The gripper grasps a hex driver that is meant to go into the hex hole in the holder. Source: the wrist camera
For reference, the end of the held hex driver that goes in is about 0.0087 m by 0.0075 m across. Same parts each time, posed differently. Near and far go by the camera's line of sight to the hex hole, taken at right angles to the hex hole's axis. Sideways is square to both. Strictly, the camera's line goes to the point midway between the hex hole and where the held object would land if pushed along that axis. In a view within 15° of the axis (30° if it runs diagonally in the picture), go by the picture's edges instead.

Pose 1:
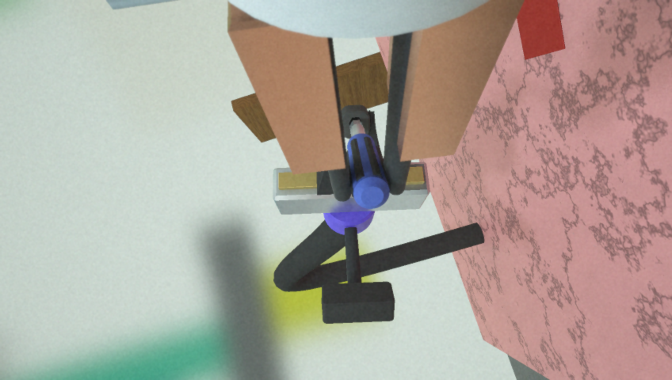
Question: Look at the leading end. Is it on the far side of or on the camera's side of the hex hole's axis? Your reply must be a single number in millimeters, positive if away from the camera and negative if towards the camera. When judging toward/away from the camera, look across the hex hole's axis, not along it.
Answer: 0.1
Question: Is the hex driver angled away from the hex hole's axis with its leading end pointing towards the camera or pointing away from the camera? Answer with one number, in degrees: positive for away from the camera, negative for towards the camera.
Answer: 0
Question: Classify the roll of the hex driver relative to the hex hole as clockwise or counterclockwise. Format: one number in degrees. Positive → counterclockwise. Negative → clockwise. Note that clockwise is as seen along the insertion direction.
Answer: 0

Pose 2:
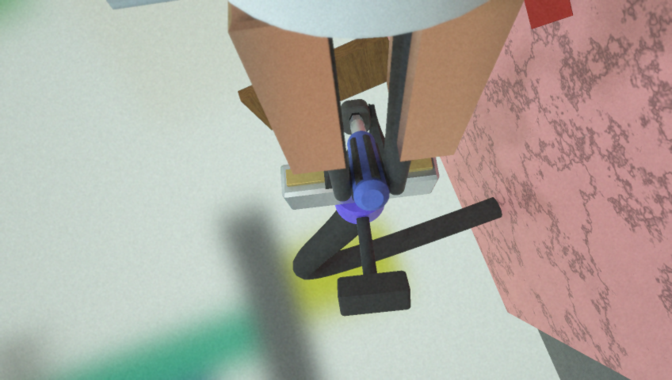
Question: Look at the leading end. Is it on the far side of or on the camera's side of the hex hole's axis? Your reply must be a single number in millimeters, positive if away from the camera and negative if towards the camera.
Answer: 0.0
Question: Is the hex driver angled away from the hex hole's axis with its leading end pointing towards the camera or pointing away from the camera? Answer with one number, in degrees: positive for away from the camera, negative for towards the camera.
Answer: 0
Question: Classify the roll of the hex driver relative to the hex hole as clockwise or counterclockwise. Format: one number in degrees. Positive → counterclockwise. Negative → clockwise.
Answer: 0

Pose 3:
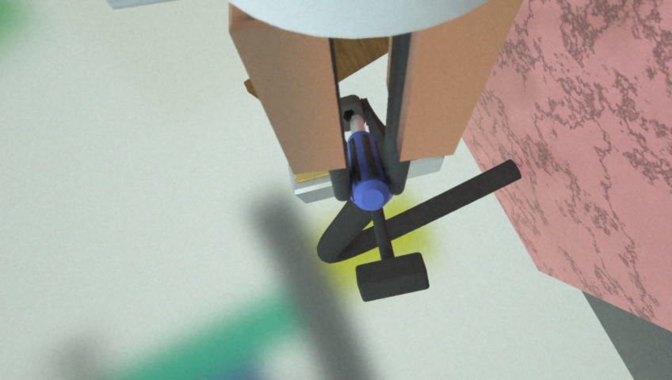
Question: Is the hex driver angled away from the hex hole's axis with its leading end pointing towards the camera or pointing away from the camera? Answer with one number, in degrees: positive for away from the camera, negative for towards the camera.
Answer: 3
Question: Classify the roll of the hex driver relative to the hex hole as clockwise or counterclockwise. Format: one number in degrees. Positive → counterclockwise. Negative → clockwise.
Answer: -1

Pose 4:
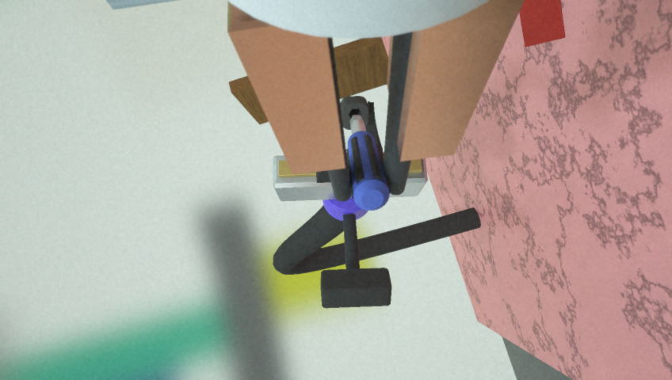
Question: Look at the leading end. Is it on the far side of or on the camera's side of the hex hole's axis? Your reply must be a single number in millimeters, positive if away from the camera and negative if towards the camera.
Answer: 0.1
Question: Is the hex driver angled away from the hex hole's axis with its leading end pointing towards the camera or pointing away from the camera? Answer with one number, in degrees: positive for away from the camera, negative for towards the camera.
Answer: 0
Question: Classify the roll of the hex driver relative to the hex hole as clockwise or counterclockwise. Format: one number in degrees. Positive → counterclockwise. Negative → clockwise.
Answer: 0

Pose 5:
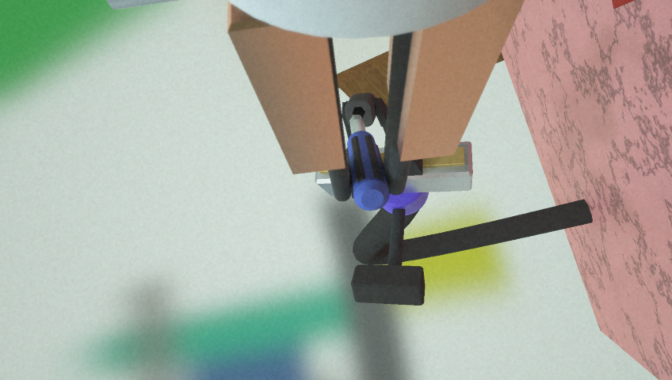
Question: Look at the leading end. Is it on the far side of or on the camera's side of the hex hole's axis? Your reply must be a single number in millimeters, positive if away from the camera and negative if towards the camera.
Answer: 1.0
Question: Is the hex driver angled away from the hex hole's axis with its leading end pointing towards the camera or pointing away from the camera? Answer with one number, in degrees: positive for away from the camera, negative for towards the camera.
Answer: 9
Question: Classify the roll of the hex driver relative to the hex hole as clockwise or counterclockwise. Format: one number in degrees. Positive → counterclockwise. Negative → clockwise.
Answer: -12

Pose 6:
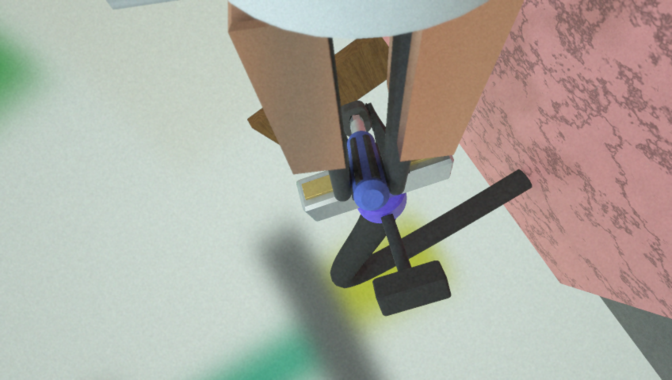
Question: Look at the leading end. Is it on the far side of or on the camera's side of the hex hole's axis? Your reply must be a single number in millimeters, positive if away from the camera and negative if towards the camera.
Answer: -1.7
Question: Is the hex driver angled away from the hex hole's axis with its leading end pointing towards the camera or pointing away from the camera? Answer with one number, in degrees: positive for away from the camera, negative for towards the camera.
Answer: -1
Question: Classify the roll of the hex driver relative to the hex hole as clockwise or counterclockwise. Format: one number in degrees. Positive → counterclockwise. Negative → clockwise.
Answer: -12

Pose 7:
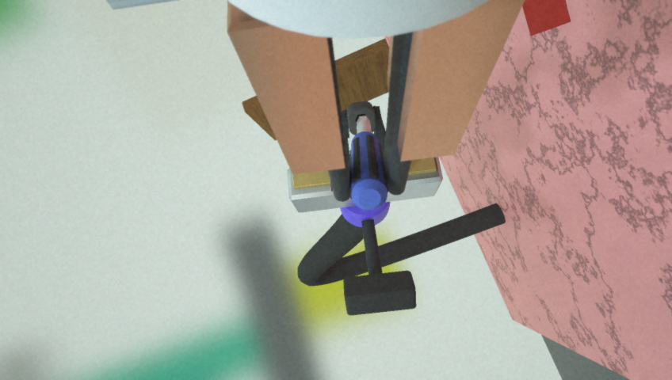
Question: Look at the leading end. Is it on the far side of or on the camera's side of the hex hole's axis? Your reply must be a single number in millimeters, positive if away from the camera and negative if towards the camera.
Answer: -2.6
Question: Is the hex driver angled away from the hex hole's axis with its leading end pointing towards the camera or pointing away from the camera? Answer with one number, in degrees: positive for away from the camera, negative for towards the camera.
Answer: 0
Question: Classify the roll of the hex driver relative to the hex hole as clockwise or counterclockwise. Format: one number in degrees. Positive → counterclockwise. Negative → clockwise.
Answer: 0
